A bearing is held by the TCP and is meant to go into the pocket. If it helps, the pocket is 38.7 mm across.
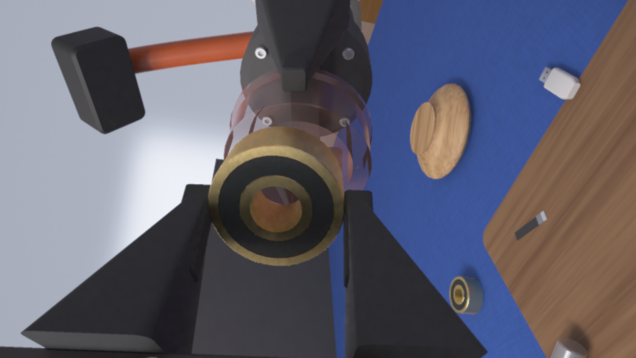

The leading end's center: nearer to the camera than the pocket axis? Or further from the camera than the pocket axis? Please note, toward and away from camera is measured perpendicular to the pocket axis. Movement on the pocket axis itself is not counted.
nearer

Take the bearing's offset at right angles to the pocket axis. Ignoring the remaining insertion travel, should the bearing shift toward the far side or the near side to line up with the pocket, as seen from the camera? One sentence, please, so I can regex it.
It should shift toward the far side.

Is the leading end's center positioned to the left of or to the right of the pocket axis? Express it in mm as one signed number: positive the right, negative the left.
-4.2

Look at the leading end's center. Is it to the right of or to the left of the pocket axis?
left

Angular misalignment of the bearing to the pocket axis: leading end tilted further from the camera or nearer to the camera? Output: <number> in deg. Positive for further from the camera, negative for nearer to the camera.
16

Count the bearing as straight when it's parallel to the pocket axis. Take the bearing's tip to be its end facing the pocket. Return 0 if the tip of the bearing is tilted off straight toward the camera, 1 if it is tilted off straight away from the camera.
1

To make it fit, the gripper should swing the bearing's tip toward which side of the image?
Left

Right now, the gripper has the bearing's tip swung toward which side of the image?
Right

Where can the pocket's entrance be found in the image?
(297, 168)

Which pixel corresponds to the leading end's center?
(282, 184)

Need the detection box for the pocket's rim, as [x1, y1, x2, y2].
[242, 121, 352, 207]

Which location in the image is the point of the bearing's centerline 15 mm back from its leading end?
(276, 207)

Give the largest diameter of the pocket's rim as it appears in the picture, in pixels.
111 px

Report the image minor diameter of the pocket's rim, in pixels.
85 px

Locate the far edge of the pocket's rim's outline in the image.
(292, 206)

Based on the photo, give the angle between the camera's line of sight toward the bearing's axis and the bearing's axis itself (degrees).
26 deg

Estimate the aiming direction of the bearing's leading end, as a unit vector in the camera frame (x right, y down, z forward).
[0.03, -0.41, 0.91]

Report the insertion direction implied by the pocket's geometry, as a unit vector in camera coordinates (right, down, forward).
[0.03, -0.66, 0.75]

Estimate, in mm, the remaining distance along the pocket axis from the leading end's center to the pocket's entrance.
14.8 mm

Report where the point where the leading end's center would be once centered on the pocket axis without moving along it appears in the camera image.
(294, 197)

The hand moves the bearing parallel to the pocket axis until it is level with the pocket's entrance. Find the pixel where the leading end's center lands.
(286, 155)

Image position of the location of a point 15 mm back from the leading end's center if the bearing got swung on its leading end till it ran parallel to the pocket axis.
(277, 219)
